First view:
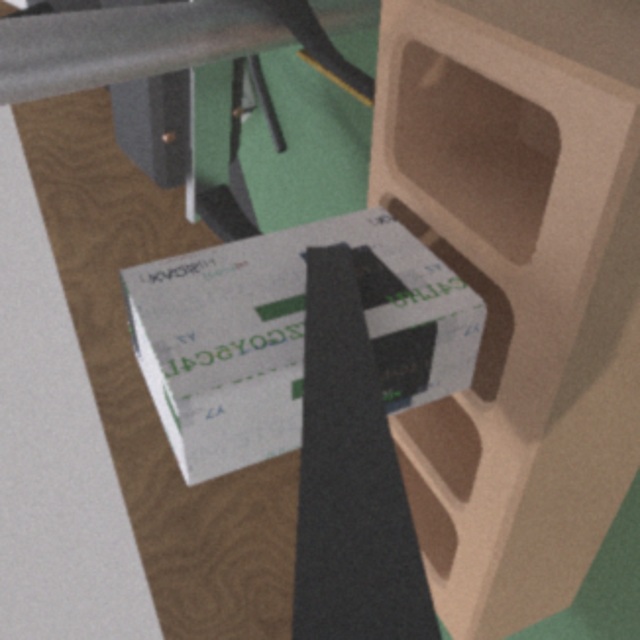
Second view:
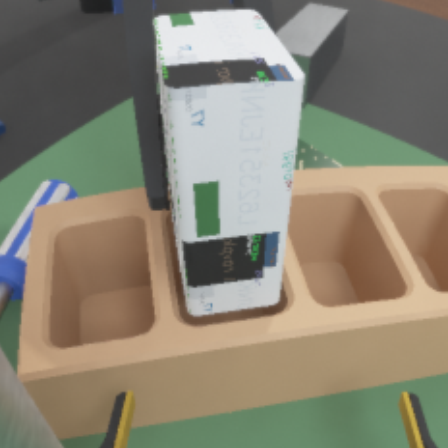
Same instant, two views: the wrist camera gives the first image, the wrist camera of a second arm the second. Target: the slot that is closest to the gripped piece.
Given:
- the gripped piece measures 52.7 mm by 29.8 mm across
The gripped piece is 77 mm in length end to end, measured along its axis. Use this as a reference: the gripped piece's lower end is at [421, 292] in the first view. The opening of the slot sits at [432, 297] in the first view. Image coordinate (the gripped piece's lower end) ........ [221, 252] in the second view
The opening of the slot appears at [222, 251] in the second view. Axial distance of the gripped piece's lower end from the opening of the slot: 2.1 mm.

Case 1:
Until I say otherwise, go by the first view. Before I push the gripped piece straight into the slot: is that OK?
Yes. It's lined up and straight, so push it straight in.
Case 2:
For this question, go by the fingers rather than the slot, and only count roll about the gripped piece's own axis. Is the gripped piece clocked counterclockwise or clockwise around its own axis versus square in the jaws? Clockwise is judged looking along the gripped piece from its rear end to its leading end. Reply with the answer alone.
counterclockwise
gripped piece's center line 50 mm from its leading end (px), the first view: [252, 342]
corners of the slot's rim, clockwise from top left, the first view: [383, 191], [513, 307], [486, 415], [374, 290]
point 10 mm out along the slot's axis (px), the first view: [400, 306]
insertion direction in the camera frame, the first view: [0.92, -0.26, 0.29]
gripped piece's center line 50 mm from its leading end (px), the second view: [219, 127]
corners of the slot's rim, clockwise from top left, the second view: [164, 206], [254, 195], [292, 308], [181, 324]
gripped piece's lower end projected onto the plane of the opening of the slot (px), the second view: [221, 256]
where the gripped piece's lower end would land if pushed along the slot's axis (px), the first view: [427, 291]
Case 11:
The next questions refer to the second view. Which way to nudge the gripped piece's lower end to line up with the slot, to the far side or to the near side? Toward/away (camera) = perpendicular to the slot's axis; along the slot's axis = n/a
far side
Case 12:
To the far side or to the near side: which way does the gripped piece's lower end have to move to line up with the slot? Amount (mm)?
far side, 2.4 mm
